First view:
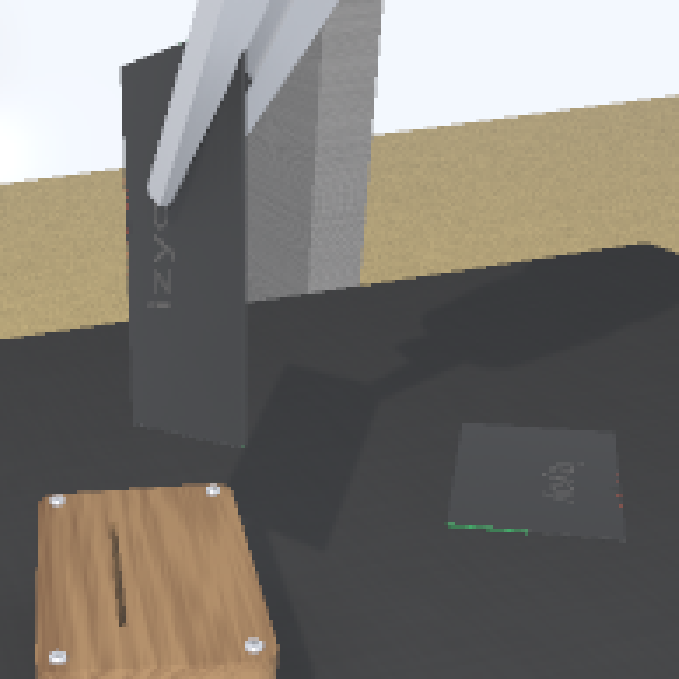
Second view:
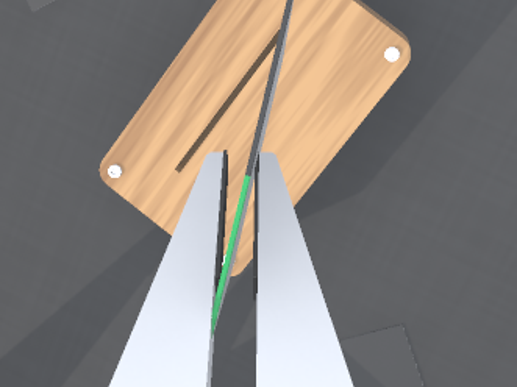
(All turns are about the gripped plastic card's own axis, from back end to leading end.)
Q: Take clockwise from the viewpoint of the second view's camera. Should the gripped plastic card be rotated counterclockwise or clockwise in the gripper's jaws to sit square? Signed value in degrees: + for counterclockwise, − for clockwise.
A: 13
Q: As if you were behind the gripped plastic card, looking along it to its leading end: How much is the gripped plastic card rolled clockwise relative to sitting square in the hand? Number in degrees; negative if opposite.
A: 13
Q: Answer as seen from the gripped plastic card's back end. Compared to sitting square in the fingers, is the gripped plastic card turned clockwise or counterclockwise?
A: clockwise
